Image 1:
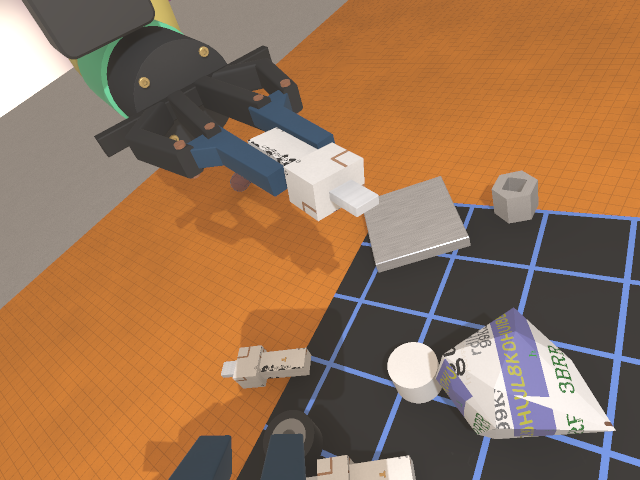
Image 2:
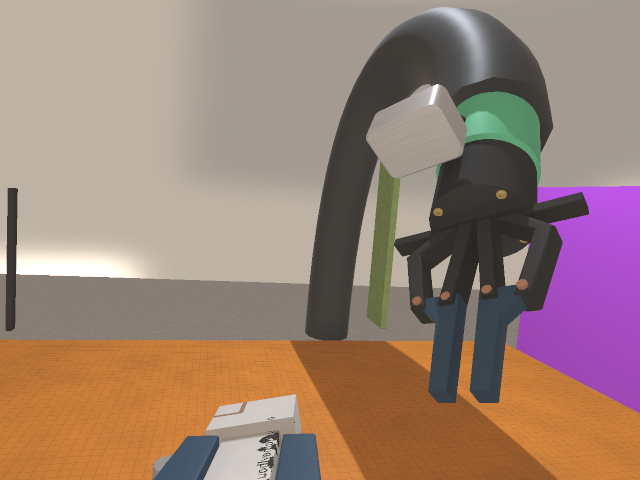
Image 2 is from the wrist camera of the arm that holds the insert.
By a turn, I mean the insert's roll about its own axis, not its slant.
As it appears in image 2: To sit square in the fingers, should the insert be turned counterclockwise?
no
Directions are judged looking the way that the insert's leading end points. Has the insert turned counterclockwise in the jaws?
yes
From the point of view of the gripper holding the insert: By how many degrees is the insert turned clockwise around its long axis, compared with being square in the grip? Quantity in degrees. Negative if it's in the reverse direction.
-8
